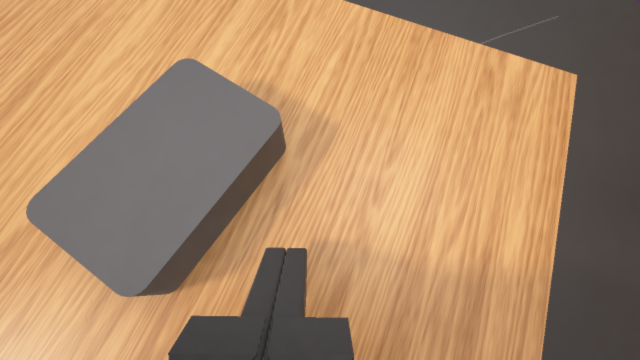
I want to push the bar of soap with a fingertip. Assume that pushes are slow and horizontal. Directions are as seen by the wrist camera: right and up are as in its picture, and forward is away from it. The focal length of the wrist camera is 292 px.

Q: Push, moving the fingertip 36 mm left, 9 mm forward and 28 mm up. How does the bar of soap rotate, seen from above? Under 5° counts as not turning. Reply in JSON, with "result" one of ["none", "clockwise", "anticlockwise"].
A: {"result": "none"}
